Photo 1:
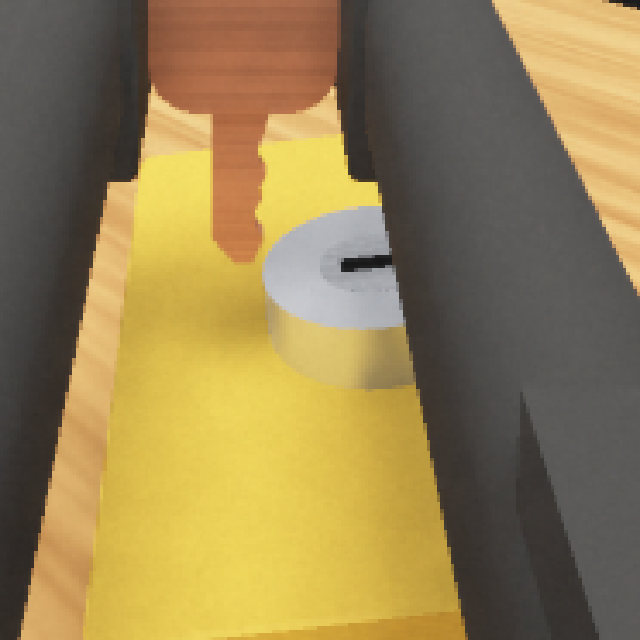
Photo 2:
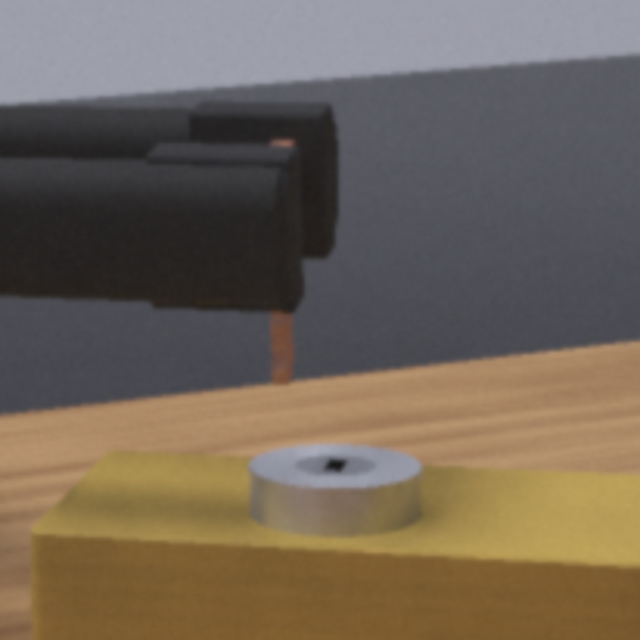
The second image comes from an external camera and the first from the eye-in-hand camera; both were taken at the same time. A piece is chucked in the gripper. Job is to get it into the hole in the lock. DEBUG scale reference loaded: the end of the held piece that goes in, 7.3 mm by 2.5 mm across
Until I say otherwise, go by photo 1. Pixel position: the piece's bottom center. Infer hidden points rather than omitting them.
(242, 256)

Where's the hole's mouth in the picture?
(370, 262)

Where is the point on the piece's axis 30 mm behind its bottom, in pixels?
(242, 18)

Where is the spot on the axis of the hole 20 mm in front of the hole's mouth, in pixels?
(354, 118)

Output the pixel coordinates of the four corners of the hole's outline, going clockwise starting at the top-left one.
(339, 259), (399, 252), (402, 265), (341, 272)

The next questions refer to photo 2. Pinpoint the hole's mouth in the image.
(335, 465)

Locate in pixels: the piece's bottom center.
(282, 383)

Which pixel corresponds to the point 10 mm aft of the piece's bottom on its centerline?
(280, 327)

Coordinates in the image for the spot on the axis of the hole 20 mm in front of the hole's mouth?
(335, 345)

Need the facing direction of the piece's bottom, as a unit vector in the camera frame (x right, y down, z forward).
[0.04, 0.97, 0.25]

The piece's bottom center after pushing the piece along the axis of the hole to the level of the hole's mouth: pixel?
(282, 439)

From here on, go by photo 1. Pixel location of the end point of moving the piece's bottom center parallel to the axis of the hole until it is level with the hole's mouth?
(252, 330)

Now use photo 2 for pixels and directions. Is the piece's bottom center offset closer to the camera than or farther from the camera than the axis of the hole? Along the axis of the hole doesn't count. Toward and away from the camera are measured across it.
Farther

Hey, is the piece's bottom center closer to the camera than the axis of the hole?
No

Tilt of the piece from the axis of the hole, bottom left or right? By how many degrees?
Right, 1°

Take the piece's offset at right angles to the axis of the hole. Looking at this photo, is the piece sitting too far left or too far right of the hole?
It's sitting too far left.

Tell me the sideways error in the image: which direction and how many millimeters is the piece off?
Left, 9 mm

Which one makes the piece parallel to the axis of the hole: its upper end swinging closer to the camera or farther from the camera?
Farther
